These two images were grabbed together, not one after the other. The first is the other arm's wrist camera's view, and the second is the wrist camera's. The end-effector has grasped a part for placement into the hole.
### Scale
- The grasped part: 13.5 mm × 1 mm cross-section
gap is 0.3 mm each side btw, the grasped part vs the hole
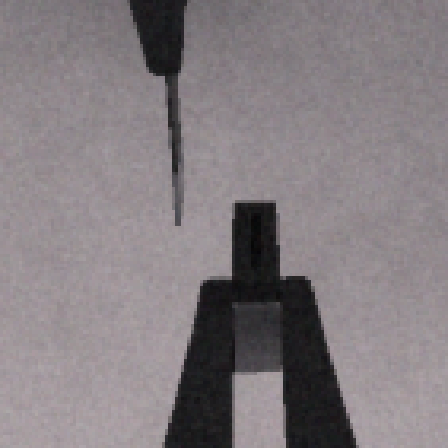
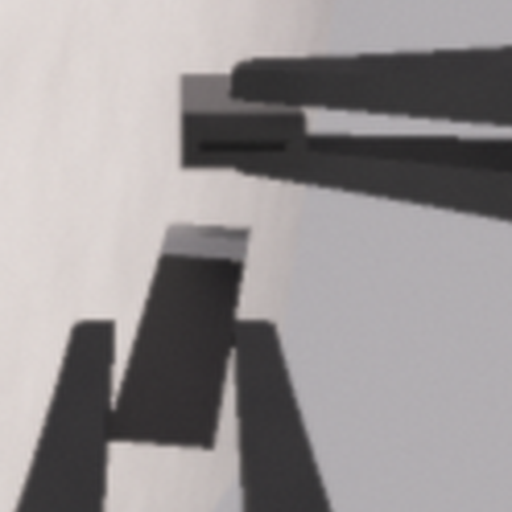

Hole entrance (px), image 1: (255, 239)
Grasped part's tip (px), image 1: (180, 204)
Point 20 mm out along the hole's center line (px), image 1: (253, 143)
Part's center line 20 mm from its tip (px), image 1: (173, 99)
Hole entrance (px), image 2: (243, 146)
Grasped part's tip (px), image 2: (209, 227)
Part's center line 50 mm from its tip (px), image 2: (164, 419)
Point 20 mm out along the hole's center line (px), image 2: (251, 204)
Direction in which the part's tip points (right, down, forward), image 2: [0.13, -0.42, 0.90]
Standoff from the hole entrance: 4 mm
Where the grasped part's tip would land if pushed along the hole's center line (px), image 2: (208, 217)
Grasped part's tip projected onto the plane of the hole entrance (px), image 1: (181, 220)

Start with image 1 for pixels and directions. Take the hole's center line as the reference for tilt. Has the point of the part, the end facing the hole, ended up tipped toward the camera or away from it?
Toward the camera

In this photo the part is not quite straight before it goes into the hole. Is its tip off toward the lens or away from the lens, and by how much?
Toward the lens, 8°

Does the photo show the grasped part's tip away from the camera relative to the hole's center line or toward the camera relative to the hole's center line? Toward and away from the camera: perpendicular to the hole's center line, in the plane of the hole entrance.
Away

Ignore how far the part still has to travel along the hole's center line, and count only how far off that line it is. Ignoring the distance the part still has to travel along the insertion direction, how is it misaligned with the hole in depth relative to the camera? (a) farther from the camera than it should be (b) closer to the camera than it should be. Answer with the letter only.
a
